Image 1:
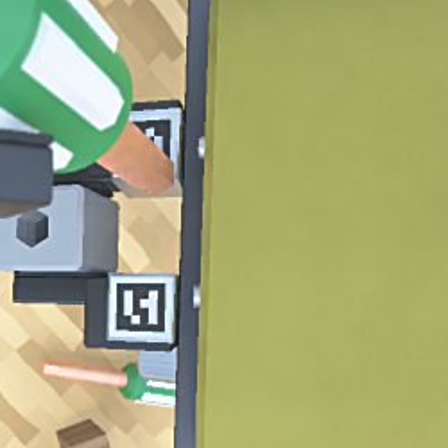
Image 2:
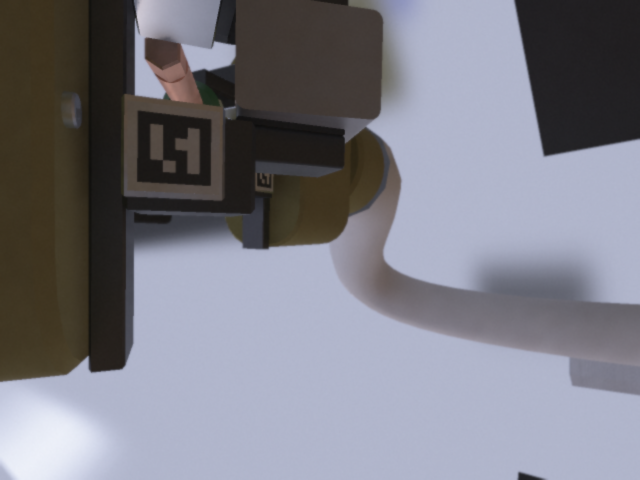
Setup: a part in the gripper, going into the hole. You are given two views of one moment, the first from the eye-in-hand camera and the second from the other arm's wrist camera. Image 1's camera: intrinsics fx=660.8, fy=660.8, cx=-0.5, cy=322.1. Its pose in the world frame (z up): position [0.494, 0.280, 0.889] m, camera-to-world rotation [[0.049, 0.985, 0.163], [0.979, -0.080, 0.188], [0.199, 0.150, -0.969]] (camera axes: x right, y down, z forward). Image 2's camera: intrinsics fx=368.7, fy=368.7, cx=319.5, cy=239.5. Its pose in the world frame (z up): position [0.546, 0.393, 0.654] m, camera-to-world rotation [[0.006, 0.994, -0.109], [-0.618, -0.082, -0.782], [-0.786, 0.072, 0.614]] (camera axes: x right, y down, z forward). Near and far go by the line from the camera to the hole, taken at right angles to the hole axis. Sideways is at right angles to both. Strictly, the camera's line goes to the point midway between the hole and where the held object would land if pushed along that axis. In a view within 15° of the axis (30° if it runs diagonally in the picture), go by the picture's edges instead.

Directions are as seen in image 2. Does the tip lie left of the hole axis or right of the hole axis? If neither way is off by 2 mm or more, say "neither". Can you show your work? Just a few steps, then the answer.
Tip at (162, 49), hole at (289, 104)
Gap along the axis ≈ 0.3 mm
Pushed straight in, it lands at (161, 48)
Its miss has a component of 121.1 px left
Scale that way ≈ 3.9 px/mm
Offset = 121.1 / 3.9 = 31.1 mm
=> Left
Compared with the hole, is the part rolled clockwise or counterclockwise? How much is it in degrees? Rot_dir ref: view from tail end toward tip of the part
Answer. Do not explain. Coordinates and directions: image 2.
0 deg
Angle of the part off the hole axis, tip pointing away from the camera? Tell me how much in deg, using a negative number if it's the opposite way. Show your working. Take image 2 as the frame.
Tip at (162, 49)
30 mm back along its center line: (181, 88)
If it were straight, that would be at (181, 91)
The difference has a component of 3.5 px farther from the camera
At about 3.07 px/mm, that's 3.5 / 3.07 = 1.1 mm
Its tail end leans asin(1.1 / 30) = 2° that way, so its tip points closer to the camera
=> -2
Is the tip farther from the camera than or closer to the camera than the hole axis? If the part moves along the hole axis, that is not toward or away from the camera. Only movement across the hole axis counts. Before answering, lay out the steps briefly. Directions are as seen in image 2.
Image 2: tip at (162, 49), hole at (289, 104)
Image 1: tip at (156, 175), hole at (32, 227)
Let g be the gap along the axis, d the offset away from image 2's camera, and s the offset to the right in image 2
s ≈ -31.1 mm
In image 2 it looks 0.4 mm out along the axis: 0.33 g - 0.85 d - 0.42 s = 0.4
In image 1 it looks -25.8 mm out along the axis: 0.45 g + 0.11 d + 0.89 s = -25.8
Solving: g = 0.5 mm, d = 15.1 mm
=> Farther
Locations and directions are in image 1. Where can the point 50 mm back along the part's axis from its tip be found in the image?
(78, 114)
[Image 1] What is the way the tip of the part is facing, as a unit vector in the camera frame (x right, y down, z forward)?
[0.48, 0.02, 0.88]
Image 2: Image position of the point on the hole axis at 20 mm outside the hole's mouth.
(281, 124)
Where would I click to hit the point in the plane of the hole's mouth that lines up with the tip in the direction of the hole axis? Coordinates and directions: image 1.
(157, 176)
